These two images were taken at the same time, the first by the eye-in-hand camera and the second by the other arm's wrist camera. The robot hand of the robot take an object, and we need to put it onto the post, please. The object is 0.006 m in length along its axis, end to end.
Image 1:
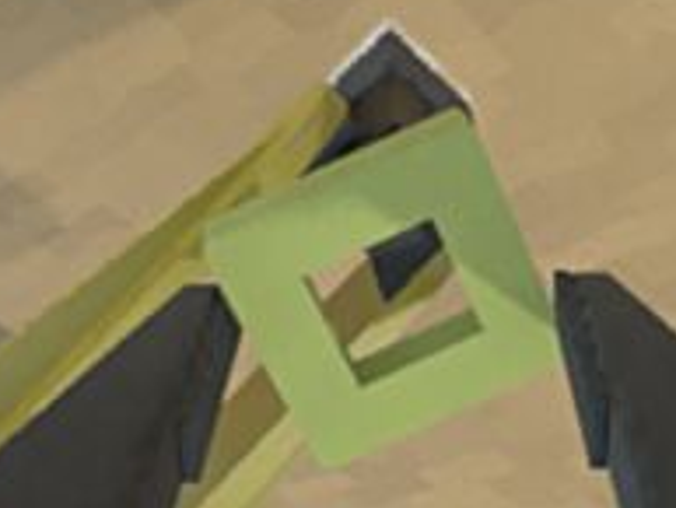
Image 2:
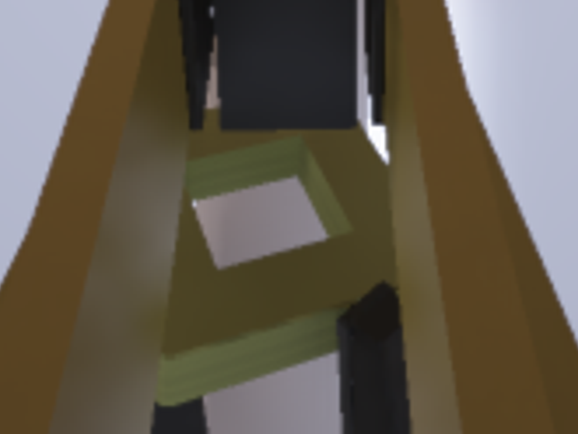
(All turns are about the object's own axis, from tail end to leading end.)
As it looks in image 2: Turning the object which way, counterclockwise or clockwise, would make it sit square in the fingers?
counterclockwise
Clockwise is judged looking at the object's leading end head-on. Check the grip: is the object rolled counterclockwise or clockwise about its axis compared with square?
clockwise
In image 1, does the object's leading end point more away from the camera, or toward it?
away
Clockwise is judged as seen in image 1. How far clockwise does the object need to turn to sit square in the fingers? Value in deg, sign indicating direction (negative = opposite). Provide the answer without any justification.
+21.3
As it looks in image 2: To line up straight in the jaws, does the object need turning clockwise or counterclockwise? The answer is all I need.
counterclockwise
